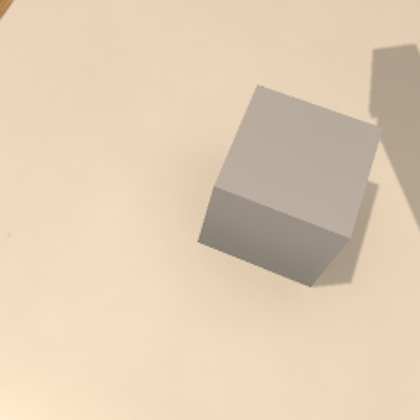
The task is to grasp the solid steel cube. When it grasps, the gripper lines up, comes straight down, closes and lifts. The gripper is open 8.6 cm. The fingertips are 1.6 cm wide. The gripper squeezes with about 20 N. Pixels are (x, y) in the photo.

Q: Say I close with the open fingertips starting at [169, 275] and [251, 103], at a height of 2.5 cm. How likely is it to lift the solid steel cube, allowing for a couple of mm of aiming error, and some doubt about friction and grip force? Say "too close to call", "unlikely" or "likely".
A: too close to call
